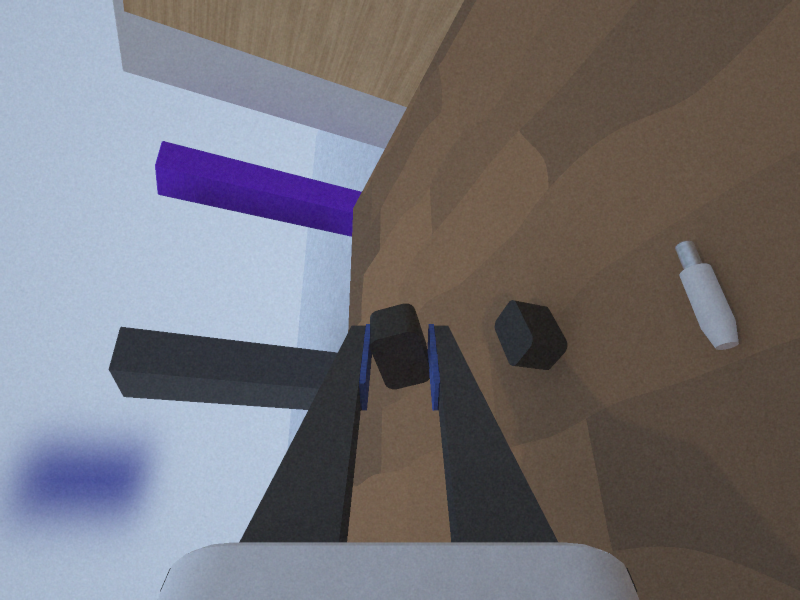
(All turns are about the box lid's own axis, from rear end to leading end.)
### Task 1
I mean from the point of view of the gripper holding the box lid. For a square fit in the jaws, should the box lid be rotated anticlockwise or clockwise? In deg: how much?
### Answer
16 degrees clockwise
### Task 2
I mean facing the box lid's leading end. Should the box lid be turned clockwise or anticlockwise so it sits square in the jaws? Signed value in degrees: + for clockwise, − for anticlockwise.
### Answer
-16
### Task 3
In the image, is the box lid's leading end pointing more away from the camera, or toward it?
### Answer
away
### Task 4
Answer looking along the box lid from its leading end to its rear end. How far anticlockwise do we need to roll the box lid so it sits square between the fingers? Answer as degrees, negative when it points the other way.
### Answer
16
